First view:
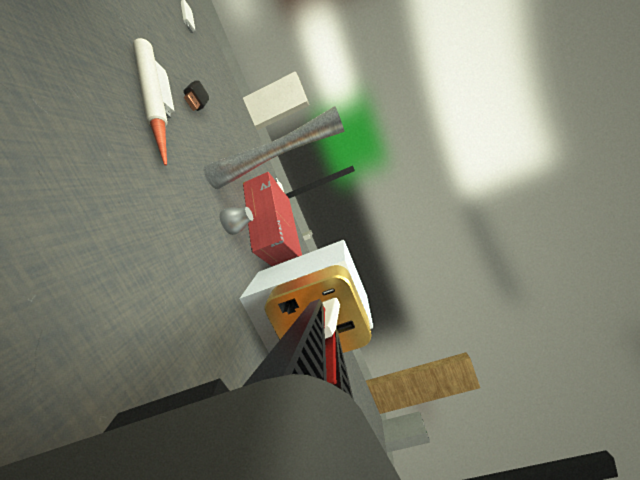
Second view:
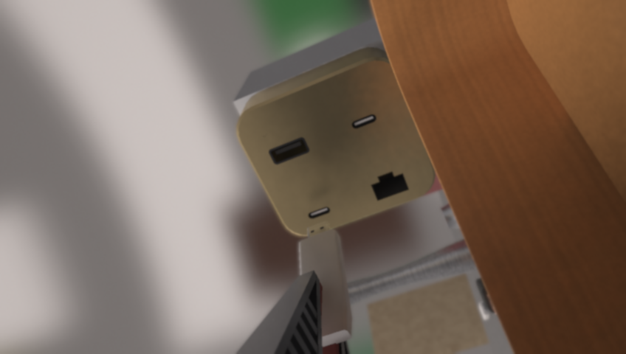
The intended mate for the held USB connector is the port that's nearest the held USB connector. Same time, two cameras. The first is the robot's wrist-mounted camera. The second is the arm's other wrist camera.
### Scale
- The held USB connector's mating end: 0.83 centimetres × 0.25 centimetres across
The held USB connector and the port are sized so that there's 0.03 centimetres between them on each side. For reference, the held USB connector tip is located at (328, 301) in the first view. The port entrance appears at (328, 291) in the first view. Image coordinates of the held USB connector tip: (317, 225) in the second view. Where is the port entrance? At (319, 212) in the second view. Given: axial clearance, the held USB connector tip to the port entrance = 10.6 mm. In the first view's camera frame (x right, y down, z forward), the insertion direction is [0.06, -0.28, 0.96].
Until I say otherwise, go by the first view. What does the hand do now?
Tilt the held USB connector's tail end 4° to the right and 10° away from the viewer, pivoting on its leading end. Shift the held USB connector 0.5 mm to the left and 1.0 mm toward the viewer. Then slide it straight in.
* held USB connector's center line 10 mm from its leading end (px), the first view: (326, 307)
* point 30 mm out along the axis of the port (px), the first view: (326, 317)
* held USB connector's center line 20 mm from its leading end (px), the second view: (322, 268)
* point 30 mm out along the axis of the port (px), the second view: (319, 261)
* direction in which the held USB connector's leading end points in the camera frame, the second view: [-0.06, -0.60, 0.80]
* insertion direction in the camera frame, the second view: [0.01, -0.44, 0.90]
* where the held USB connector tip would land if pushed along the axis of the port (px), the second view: (317, 210)
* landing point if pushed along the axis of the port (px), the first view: (329, 293)
